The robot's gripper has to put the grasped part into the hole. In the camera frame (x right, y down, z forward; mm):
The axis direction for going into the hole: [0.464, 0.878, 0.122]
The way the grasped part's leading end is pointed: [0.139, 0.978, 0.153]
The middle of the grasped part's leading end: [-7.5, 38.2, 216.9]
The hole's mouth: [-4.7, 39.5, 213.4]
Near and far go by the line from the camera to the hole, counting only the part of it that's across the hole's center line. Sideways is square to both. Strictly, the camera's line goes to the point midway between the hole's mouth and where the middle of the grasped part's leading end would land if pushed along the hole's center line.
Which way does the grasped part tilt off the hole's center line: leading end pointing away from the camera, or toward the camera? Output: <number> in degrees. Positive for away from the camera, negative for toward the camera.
5
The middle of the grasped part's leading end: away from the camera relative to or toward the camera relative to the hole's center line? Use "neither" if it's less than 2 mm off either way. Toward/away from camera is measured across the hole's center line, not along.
Away
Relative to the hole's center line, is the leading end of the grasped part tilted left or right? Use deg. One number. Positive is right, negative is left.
-19
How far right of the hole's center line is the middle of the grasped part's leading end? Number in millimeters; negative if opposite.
-1.4
